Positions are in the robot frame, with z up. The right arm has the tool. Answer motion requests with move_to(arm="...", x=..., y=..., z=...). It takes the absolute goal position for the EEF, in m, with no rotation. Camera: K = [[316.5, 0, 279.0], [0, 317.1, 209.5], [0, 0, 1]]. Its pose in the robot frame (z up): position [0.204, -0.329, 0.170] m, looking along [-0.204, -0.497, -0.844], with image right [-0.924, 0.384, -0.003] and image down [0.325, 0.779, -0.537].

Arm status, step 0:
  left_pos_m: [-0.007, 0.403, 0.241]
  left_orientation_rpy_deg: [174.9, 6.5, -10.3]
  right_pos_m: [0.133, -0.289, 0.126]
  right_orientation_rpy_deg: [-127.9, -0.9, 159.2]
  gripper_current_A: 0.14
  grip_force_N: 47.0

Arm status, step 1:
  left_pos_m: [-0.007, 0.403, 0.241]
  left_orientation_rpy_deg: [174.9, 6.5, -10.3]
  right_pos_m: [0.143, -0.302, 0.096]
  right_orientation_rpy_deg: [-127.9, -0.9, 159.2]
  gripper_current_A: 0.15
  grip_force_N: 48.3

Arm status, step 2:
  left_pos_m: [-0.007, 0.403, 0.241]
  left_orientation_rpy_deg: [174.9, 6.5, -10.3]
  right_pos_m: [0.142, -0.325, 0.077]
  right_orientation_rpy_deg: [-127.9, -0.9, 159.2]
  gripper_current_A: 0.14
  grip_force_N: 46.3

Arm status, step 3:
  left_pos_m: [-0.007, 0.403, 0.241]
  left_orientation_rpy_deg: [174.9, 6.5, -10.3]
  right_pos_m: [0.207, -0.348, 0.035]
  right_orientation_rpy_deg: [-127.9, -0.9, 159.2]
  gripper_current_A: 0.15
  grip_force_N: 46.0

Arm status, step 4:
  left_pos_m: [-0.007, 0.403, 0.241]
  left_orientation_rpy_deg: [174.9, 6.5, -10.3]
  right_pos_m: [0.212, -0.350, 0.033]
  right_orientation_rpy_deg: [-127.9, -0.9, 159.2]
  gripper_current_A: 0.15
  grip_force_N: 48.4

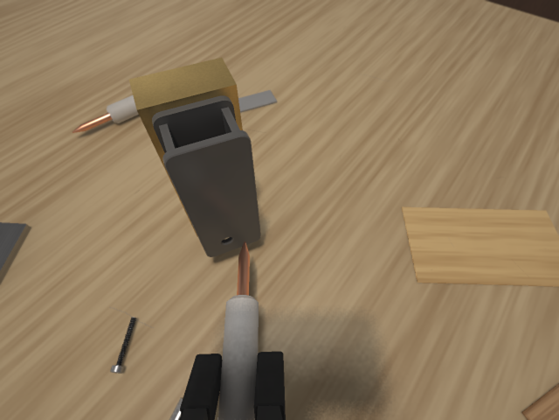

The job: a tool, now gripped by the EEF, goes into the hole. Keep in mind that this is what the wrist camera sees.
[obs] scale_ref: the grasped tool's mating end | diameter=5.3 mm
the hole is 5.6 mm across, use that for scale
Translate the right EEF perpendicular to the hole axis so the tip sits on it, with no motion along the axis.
move_to(arm="right", x=0.220, y=-0.350, z=0.027)
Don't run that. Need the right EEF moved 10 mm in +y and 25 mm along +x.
move_to(arm="right", x=0.237, y=-0.340, z=0.033)
